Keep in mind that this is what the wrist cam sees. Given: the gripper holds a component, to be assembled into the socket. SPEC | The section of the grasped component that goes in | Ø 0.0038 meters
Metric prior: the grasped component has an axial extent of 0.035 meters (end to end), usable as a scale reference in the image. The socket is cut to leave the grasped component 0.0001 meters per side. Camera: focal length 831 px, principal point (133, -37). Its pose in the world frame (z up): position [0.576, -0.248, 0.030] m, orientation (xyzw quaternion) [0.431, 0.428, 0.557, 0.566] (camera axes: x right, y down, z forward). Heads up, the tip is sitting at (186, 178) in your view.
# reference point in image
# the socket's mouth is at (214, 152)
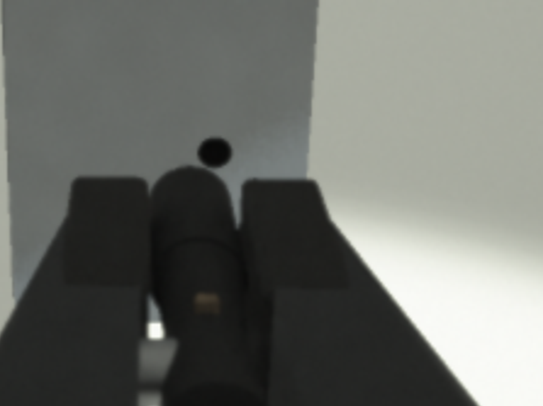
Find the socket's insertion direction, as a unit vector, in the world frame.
[1.00, 0.00, 0.00]

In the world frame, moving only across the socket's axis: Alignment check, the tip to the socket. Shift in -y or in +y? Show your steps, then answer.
Move right ≈ 3.5 mm, along [0.00, 0.99, -0.15]
Move away from the camera ≈ 7.3 mm, along [0.00, 0.15, 0.99]
y: 3.5 × 0.99 + 7.3 × 0.15 = 4.6 mm
Answer: +y

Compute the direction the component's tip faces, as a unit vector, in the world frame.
[1.00, 0.00, 0.08]

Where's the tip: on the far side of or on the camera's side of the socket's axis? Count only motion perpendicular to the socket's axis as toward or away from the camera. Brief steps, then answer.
Tip at (186, 178), socket at (214, 152)
Gap along the axis ≈ 18.1 mm
Pushed straight in, it lands at (179, 102)
Its miss has a component of 54.0 px towards the camera
Scale that way ≈ 7.42 px/mm
Offset = 54.0 / 7.42 = 7.3 mm
Answer: Camera's side

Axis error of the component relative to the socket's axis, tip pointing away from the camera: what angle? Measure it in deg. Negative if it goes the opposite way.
5

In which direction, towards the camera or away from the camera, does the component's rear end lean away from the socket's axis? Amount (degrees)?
5 degrees towards

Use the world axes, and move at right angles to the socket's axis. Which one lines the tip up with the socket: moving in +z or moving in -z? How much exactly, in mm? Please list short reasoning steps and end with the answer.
Move right ≈ 3.5 mm, along [0.00, 0.99, -0.15]
Move away from the camera ≈ 7.3 mm, along [0.00, 0.15, 0.99]
z: 3.5 × -0.15 + 7.3 × 0.99 = 6.7 mm
Answer: 6.7 mm +z

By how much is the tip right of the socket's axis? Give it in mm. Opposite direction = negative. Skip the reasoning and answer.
-3.5

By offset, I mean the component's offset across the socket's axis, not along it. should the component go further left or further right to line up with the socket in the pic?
further right

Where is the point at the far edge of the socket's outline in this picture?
(216, 167)

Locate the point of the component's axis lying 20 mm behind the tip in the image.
(199, 292)

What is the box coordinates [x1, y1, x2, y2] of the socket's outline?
[198, 138, 231, 167]

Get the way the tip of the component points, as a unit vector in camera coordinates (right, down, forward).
[0.01, -0.18, 0.98]

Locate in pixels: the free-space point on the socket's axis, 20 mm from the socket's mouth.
(231, 248)

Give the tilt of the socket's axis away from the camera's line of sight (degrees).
28
